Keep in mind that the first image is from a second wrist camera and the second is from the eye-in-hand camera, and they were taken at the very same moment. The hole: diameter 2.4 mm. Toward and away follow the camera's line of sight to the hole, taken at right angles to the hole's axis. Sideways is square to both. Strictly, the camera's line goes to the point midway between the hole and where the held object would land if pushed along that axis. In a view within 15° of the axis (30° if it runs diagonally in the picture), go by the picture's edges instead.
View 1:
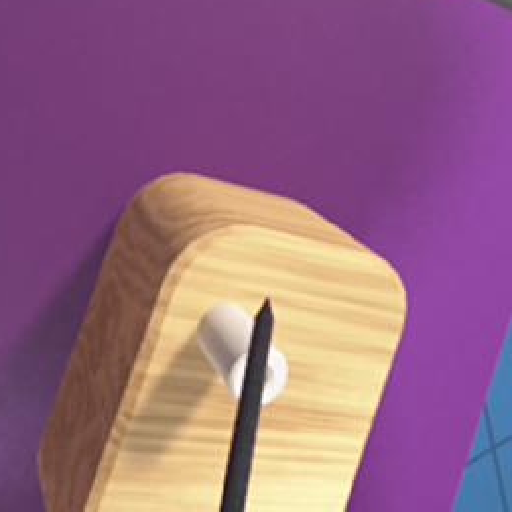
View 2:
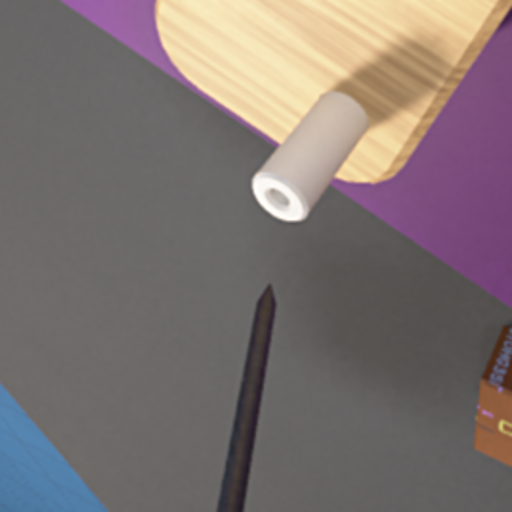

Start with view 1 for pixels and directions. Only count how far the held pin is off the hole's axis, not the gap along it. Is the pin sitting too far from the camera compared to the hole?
No

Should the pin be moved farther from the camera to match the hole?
Yes
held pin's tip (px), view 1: (267, 298)
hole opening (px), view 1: (259, 378)
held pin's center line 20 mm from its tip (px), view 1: (238, 468)
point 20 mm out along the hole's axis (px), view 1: (338, 484)
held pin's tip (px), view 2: (269, 284)
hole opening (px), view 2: (277, 199)
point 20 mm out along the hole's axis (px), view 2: (147, 371)
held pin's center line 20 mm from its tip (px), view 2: (241, 447)
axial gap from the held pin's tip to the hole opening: 3.2 mm
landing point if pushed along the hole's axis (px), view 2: (286, 261)
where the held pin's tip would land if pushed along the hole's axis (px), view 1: (257, 287)

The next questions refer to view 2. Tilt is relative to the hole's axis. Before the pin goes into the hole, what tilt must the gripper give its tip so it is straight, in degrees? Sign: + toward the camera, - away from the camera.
+28°

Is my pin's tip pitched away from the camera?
Yes.
